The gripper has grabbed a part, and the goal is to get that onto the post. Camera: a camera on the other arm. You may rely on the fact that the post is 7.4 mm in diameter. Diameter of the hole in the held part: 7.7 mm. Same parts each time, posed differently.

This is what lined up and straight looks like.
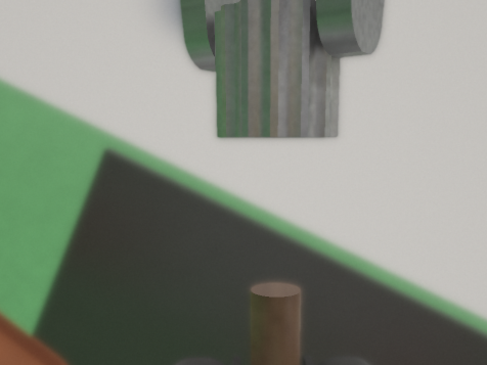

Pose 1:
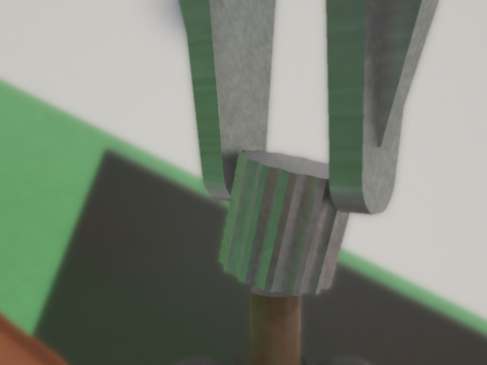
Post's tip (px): [275, 289]

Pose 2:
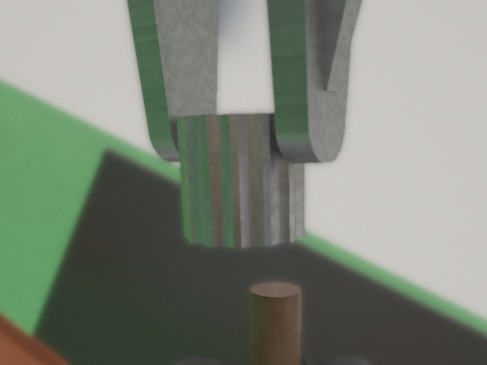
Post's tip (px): [275, 289]

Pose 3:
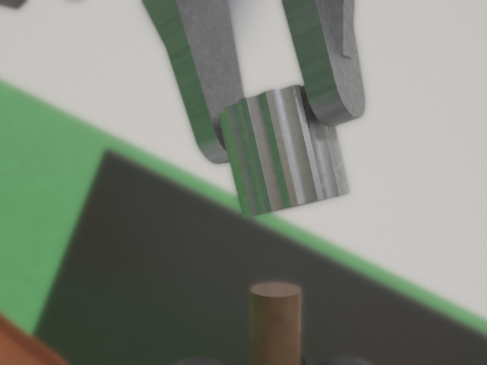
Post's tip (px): [275, 289]

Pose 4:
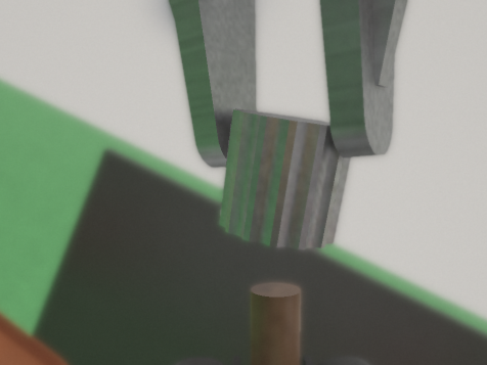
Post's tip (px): [275, 289]
